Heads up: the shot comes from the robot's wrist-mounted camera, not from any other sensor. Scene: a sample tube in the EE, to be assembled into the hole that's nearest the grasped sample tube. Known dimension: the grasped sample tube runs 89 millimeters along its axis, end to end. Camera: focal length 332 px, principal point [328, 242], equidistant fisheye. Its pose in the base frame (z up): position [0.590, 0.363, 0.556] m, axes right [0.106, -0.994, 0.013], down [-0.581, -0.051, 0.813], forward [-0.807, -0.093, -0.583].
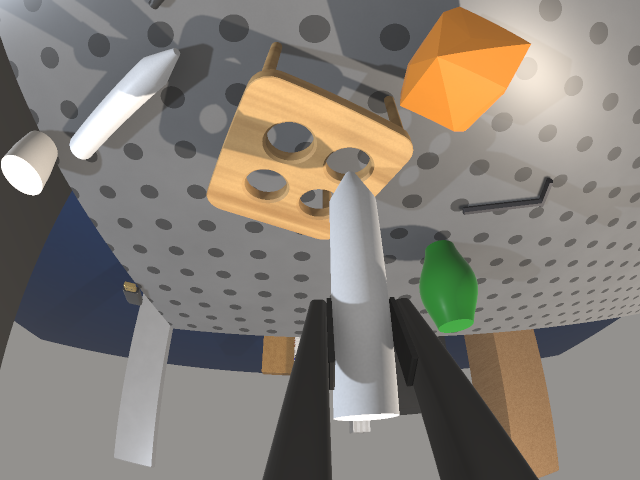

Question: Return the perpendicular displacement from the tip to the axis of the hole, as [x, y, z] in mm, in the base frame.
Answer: [-0.9, 0.2, 0.0]

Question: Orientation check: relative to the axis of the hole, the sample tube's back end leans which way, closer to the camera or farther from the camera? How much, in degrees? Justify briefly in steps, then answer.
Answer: Tip at [350, 175]
50 mm back along its center line: [359, 287]
If it were straight, that would be at [359, 288]
The difference has a component of 0.5 px closer to the camera
At about 1.51 px/mm, that's 0.5 / 1.51 = 0.3 mm
Its back end leans asin(0.3 / 50) = 0° that way
Final answer: 0°

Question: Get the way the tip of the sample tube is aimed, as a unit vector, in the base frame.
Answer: [-0.01, 0.00, -1.00]

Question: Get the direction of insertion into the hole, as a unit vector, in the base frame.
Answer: [0.00, 0.00, -1.00]

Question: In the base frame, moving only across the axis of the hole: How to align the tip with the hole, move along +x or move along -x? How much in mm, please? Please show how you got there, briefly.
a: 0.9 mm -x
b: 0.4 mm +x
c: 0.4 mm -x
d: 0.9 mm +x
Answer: Move right ≈ -0.4 mm, along [0.21, -0.98, 0.00]
Move farther from the camera ≈ 0.8 mm, along [-0.98, -0.21, 0.00]
x: -0.4 × 0.21 + 0.8 × -0.98 = -0.9 mm
Final answer: a
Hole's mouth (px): [348, 167]
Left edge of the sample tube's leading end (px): [345, 175]
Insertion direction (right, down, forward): [-0.01, -0.81, 0.58]
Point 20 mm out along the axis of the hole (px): [351, 203]
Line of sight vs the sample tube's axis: 43°
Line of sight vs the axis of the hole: 42°
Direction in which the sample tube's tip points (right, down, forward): [-0.01, -0.81, 0.59]
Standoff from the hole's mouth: 5.7 mm
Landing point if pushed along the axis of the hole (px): [349, 165]
